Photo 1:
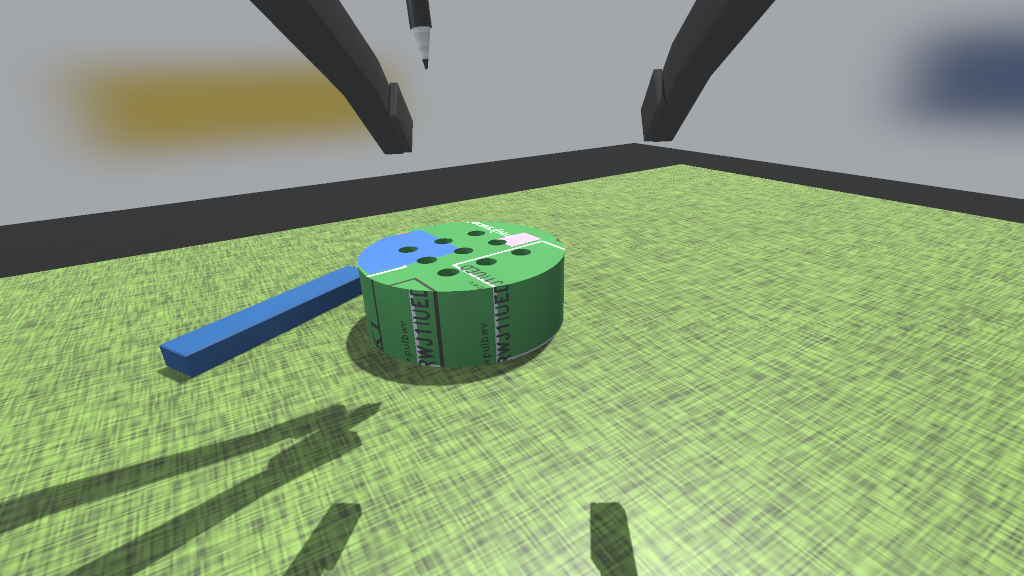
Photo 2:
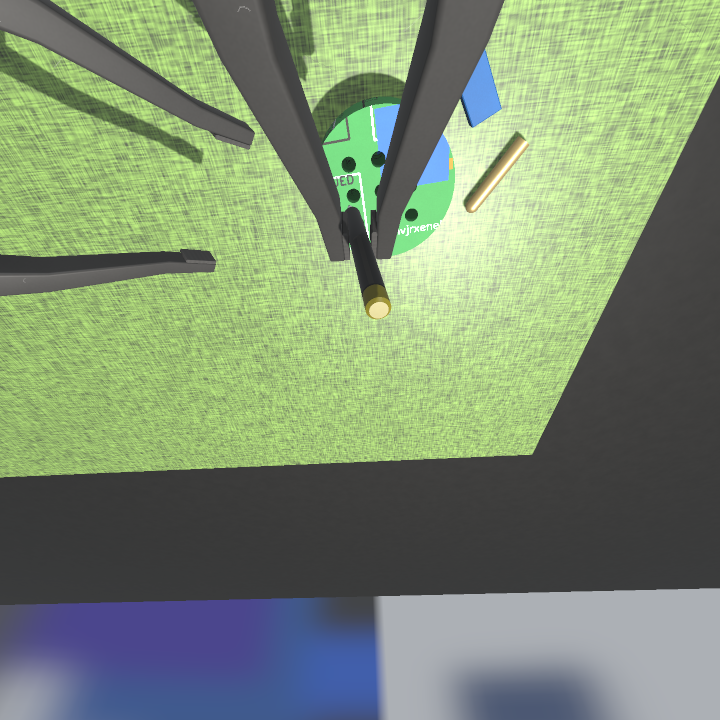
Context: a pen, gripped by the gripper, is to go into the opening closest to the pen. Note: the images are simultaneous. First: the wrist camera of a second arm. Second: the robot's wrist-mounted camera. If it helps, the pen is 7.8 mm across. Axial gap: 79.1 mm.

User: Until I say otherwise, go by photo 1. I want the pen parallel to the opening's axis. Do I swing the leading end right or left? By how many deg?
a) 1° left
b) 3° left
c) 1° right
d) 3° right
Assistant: b
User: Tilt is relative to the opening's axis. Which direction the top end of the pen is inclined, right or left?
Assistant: It is inclined to the left.
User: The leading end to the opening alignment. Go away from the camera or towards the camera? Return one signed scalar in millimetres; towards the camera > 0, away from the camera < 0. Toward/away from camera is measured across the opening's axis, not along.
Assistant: 0.5
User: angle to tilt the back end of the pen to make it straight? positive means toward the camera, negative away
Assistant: +5°
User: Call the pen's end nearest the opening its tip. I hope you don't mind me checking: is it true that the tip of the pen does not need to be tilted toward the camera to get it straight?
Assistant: Yes
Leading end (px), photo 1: (426, 69)
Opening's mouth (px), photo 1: (448, 272)
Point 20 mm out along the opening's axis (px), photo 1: (444, 227)
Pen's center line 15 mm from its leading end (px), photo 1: (420, 23)
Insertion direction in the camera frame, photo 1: [0.03, 0.91, 0.41]
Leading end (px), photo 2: (349, 205)
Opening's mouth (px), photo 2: (348, 164)
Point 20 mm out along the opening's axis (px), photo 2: (348, 173)
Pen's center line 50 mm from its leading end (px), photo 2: (361, 249)
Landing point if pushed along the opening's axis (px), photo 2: (350, 162)
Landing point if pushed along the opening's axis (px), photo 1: (445, 272)
